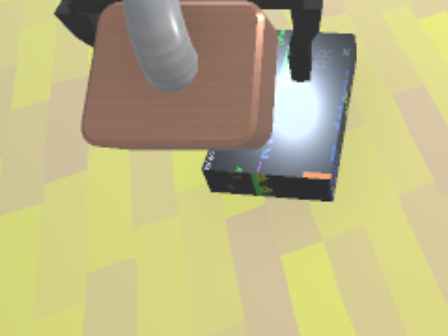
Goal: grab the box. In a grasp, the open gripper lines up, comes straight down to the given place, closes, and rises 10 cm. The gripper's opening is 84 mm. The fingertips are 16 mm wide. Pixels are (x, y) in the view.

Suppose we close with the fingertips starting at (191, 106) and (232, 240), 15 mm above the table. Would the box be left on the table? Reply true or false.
true
